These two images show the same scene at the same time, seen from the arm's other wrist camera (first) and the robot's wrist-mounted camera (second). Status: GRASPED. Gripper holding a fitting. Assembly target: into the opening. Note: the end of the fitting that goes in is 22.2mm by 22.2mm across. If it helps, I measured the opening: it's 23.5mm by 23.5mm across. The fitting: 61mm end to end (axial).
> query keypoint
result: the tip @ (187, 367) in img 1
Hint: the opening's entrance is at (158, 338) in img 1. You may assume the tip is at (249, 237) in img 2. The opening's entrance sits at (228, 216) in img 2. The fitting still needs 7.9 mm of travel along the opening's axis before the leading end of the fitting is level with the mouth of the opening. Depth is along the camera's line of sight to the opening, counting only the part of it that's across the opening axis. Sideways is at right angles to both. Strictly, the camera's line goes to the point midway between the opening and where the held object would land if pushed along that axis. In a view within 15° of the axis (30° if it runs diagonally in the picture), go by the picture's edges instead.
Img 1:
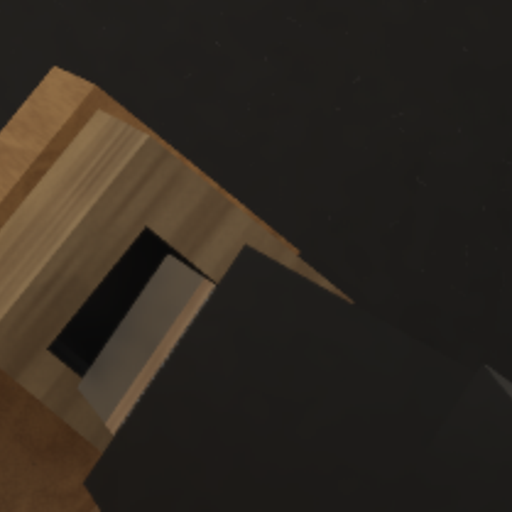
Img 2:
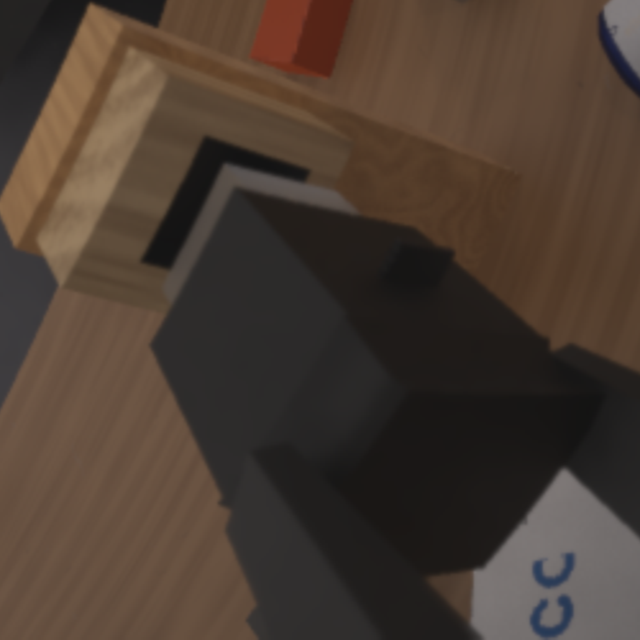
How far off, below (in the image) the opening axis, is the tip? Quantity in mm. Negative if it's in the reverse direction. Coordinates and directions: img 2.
0

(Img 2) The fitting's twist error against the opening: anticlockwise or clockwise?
The twist error is anticlockwise.

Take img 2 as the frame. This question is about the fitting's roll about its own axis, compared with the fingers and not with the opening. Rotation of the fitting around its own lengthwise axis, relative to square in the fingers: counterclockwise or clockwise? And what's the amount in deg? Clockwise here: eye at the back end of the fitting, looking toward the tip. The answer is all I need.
17.9° clockwise

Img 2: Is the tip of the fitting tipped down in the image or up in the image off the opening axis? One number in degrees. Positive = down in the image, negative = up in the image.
-3.3

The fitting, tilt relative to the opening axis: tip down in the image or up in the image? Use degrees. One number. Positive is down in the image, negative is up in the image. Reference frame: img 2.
-3.3
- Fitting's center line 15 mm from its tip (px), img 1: (254, 428)
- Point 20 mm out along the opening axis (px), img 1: (242, 421)
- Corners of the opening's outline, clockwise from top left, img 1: (146, 225), (271, 328), (171, 452), (46, 349)
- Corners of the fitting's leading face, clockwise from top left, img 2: (223, 164), (328, 191), (269, 302), (164, 282)
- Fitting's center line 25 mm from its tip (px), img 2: (318, 323)
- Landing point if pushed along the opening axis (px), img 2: (228, 217)
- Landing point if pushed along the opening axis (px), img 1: (158, 338)

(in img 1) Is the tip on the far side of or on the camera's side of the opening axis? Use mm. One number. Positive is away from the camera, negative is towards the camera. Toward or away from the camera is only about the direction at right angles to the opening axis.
0
